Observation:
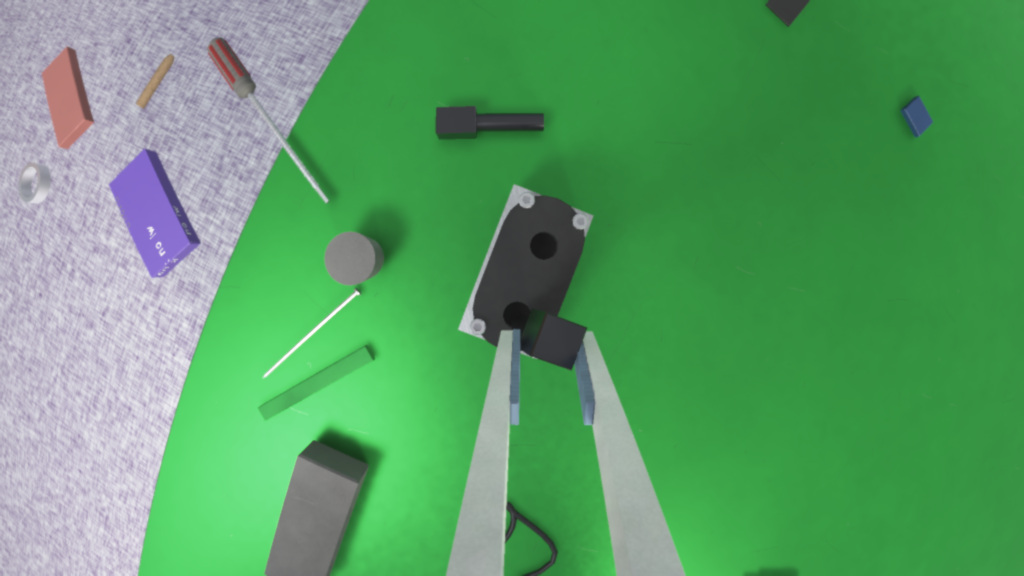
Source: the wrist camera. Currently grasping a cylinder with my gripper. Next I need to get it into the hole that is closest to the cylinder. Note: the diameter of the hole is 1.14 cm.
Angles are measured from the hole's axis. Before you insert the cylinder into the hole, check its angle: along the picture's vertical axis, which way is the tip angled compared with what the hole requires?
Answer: Down
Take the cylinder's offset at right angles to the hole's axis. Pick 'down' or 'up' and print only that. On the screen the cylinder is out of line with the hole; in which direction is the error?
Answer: down
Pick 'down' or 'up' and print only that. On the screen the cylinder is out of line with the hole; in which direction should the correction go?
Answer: up
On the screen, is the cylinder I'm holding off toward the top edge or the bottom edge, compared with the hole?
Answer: bottom
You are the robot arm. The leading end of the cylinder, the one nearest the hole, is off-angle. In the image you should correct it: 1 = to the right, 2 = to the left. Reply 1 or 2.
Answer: 1
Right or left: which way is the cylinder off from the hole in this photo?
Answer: It's off to the right.
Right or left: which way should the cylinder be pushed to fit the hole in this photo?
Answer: It should be pushed to the left.
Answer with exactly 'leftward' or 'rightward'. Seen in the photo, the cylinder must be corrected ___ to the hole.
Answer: leftward
